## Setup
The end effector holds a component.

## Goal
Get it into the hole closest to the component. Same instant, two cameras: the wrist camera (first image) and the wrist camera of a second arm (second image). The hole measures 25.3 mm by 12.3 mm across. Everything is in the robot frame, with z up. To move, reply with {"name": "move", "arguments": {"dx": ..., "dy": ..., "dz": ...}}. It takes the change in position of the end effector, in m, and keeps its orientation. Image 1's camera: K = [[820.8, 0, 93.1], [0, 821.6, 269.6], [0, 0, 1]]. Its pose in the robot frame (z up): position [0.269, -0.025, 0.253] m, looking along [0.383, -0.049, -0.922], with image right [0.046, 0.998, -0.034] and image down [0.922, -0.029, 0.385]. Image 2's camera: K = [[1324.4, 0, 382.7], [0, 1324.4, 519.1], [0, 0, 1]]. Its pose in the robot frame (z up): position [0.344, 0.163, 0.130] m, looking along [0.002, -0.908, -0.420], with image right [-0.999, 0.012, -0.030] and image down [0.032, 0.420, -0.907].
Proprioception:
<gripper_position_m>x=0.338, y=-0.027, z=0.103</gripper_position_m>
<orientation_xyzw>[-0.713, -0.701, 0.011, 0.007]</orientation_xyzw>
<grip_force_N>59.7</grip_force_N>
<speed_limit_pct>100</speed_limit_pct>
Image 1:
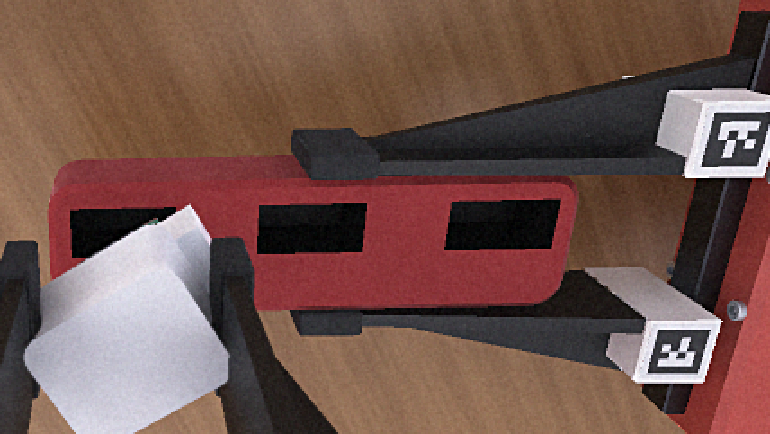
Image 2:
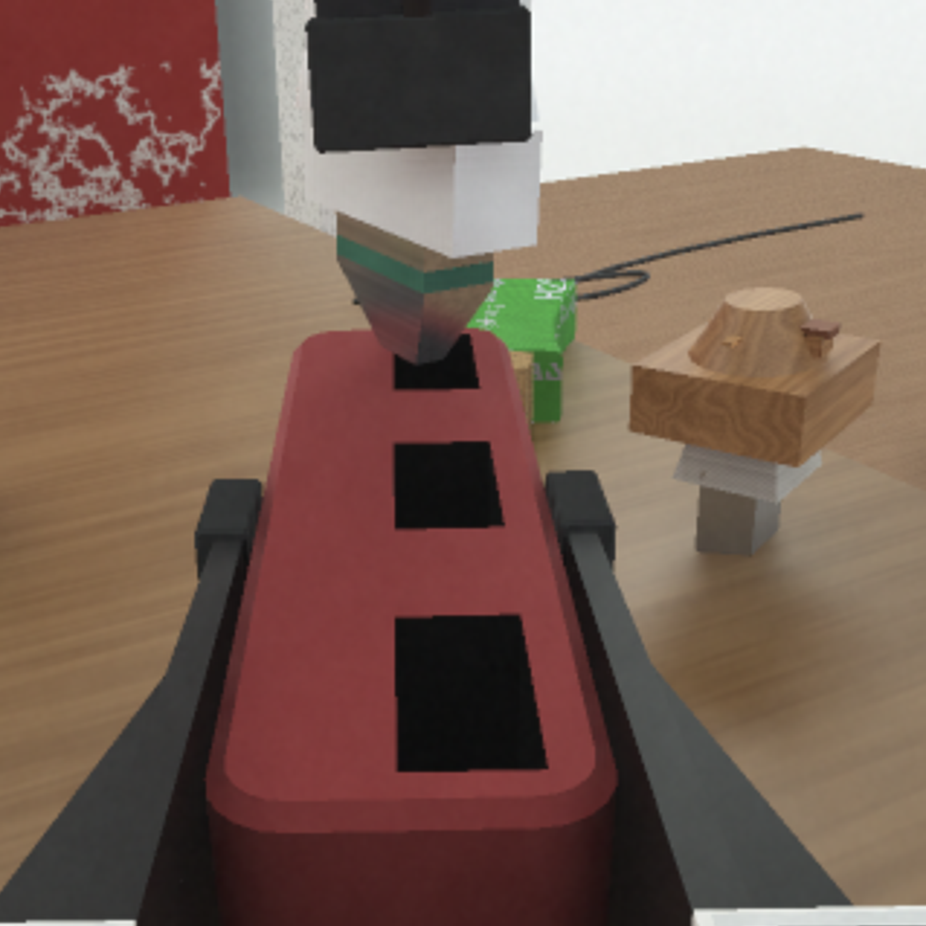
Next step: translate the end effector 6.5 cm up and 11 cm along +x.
{"name": "move", "arguments": {"dx": 0.110, "dy": 0.000, "dz": 0.065}}
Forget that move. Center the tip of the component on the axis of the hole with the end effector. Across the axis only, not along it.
{"name": "move", "arguments": {"dx": -0.003, "dy": 0.000, "dz": 0.000}}
